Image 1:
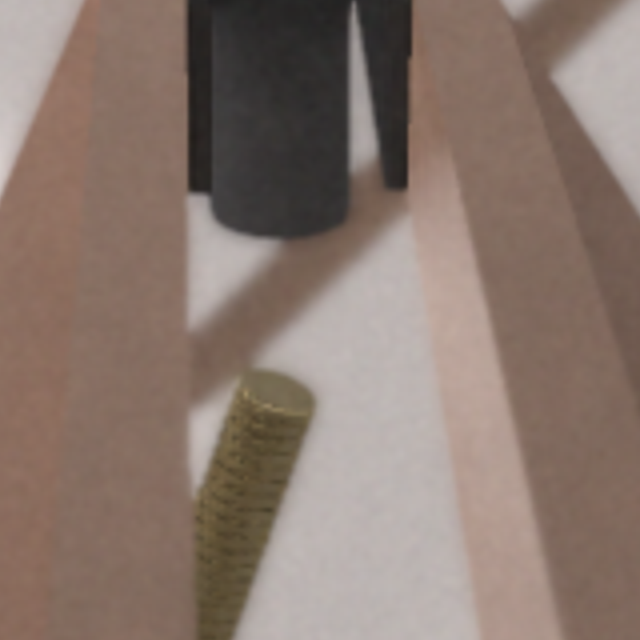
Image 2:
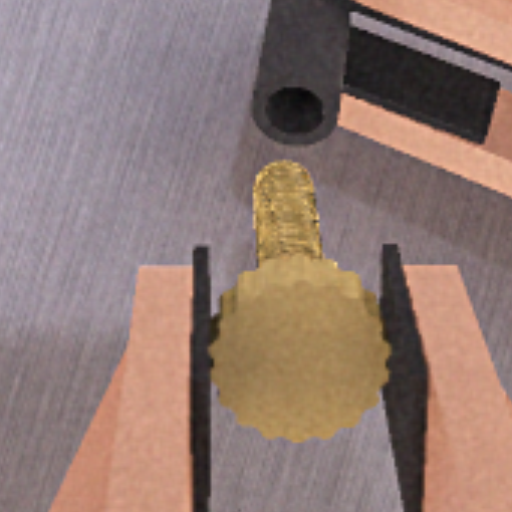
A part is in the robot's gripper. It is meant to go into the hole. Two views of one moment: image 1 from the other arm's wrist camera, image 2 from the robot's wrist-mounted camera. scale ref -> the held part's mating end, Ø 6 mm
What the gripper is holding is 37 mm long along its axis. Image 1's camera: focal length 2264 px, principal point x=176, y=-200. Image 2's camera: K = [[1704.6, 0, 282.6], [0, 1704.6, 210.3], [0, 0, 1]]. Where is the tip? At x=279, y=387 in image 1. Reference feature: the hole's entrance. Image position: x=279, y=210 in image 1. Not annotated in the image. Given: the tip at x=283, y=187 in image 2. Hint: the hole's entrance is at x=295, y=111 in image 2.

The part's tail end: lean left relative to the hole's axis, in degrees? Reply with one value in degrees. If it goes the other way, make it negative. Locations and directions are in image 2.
-5
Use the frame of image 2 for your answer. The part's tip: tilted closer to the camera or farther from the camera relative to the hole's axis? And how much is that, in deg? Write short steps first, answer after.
Tip at x=283, y=187
30 mm back along its center line: x=296, y=322
If it were straight, that would be at x=249, y=408
The difference has a component of 77.8 px closer to the camera
At about 8.46 px/mm, that's 77.8 / 8.46 = 9.2 mm
Its tail end leans asin(9.2 / 30) = 18° that way, so its tip points farther from the camera
Answer: farther, 18°
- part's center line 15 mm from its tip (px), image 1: x=210, y=582
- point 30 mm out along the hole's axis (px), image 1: x=281, y=614
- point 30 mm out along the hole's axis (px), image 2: x=264, y=306
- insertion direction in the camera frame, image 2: [0.10, -0.64, 0.77]
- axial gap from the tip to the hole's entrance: 12.8 mm
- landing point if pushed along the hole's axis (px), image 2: x=295, y=110
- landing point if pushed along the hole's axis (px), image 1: x=278, y=210
